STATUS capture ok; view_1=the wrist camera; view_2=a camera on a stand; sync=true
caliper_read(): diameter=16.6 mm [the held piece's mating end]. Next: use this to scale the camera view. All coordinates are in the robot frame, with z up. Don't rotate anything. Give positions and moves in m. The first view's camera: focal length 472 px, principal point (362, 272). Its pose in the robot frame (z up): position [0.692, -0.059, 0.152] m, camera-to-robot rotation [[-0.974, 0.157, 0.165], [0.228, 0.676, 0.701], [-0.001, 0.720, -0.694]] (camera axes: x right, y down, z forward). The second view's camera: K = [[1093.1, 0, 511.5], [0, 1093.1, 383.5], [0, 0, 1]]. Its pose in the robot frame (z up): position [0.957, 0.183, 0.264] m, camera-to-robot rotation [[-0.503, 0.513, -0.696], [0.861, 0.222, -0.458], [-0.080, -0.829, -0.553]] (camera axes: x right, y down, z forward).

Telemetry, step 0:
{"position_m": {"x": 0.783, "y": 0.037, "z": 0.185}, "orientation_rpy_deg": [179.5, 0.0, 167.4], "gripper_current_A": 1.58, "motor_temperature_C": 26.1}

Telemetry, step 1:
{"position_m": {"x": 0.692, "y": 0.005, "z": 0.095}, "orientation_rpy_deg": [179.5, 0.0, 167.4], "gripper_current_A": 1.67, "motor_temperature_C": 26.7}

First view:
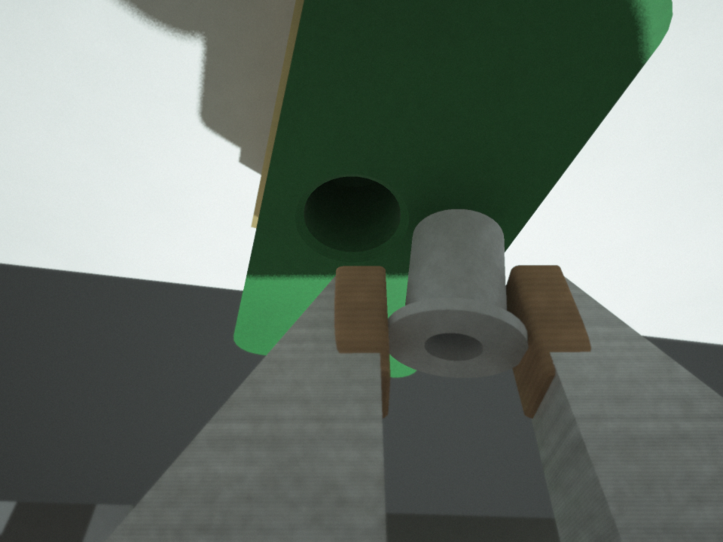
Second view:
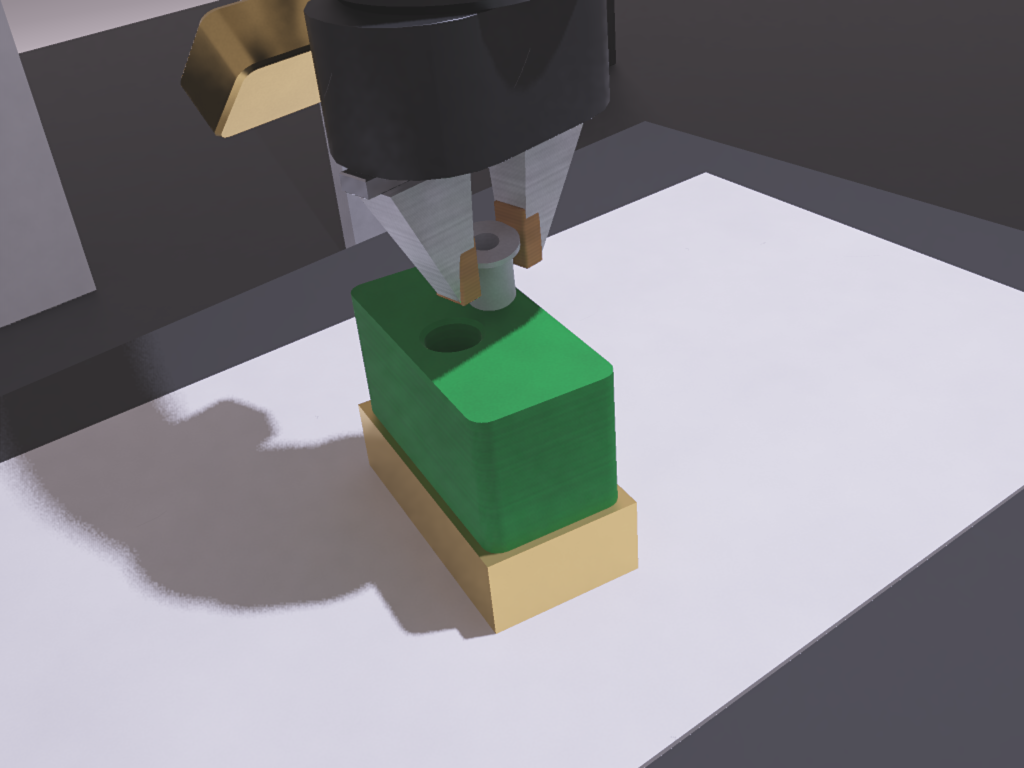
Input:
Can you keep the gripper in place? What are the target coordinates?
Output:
{"x": 0.692, "y": 0.005, "z": 0.095}

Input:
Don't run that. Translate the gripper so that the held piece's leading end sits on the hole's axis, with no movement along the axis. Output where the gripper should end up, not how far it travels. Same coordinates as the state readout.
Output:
{"x": 0.711, "y": 0.001, "z": 0.095}
